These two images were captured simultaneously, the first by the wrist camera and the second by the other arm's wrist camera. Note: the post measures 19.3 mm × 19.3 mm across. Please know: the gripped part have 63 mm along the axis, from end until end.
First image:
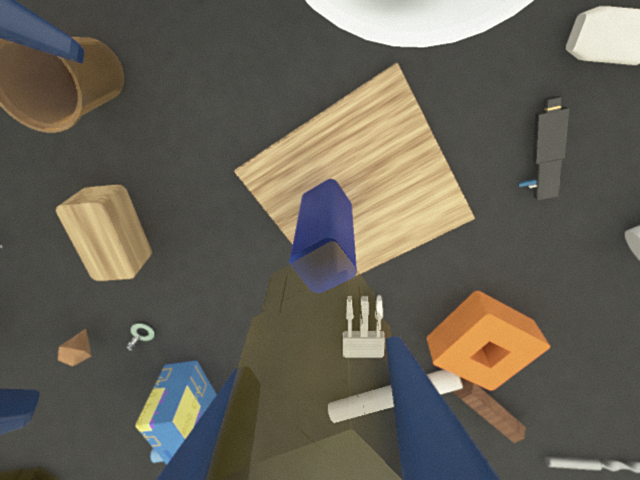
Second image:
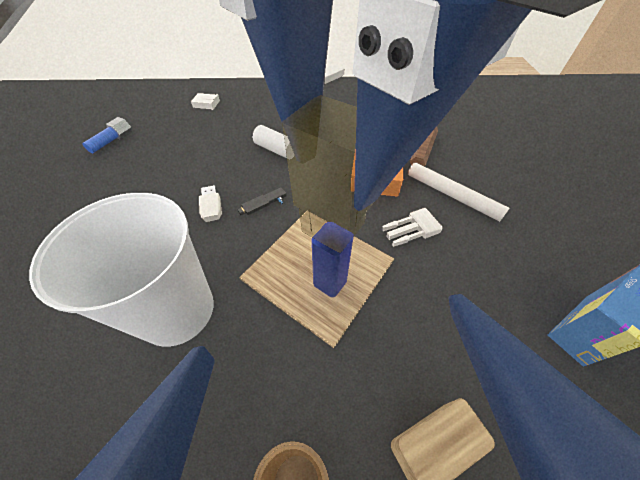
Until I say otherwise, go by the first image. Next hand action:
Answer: It's lined up and straight, so slide it straight on.
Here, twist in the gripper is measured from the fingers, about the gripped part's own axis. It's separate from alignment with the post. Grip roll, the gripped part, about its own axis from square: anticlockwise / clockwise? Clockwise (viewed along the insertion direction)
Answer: anticlockwise
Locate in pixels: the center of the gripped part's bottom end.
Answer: (322, 285)
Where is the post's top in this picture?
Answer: (323, 266)
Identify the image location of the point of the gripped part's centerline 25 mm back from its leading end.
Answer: (319, 340)
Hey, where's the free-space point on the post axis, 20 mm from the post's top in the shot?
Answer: (321, 304)
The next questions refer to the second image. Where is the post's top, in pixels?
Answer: (332, 238)
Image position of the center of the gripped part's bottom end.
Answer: (333, 226)
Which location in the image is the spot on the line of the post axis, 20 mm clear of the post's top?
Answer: (333, 214)
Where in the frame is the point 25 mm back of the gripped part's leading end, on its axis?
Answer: (334, 193)
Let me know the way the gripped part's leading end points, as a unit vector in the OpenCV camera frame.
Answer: [0.03, 0.60, 0.80]
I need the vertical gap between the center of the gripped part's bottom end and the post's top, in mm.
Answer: 10
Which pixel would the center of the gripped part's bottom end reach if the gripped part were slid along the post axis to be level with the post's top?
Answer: (332, 237)
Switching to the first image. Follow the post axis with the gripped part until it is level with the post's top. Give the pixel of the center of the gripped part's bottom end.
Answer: (323, 267)
